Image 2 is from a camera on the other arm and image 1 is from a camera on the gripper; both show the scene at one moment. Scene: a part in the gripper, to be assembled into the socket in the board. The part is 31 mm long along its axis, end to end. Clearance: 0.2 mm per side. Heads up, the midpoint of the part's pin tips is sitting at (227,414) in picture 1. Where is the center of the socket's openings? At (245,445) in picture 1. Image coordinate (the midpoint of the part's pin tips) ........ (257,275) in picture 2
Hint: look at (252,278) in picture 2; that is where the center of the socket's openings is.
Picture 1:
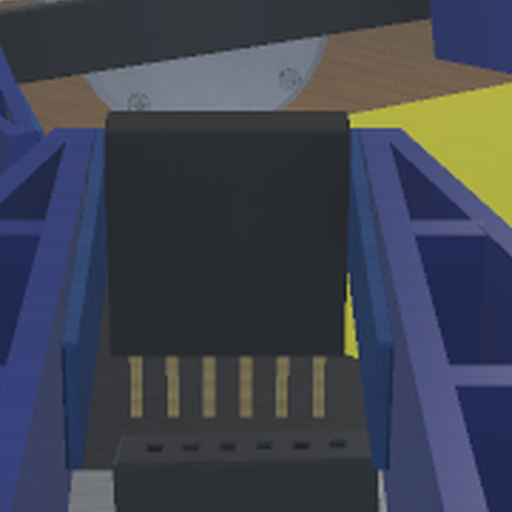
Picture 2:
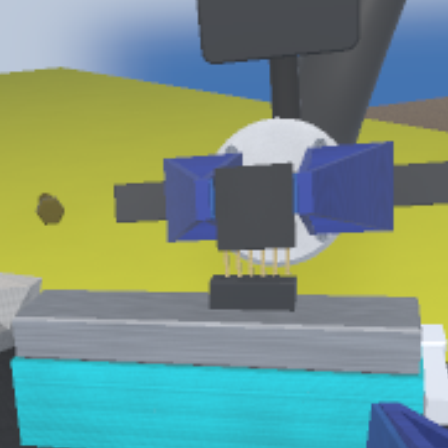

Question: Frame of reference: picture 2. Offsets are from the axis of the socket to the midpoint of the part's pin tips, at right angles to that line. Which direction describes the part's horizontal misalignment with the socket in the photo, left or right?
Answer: Right

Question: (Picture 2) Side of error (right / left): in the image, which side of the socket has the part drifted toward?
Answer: Right

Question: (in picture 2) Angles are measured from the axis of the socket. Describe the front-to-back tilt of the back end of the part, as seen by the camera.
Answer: Leaning away from the camera

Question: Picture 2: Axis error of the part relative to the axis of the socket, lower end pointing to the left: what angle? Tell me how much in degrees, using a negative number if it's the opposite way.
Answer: -1

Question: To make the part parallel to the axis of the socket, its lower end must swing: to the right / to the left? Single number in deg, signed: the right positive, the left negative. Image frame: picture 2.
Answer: -1

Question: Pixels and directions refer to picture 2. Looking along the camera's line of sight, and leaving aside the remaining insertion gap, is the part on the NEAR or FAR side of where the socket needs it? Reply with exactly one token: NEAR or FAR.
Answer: NEAR

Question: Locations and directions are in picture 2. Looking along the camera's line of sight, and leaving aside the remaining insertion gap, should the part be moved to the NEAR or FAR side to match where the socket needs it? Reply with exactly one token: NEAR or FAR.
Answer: FAR
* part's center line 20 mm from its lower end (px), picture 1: (227,232)
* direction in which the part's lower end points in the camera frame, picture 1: [0.00, 0.93, 0.38]
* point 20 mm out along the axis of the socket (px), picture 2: (251,211)
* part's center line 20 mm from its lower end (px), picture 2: (254,206)
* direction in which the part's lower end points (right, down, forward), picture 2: [0.06, 0.98, 0.17]
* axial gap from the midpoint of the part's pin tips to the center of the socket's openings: 2 mm
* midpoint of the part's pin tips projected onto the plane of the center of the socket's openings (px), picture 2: (257,282)
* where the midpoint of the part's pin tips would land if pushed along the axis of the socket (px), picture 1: (228,432)

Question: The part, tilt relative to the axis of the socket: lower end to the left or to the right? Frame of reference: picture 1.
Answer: left

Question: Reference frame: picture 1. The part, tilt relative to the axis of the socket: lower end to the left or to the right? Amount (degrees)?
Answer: 2° left
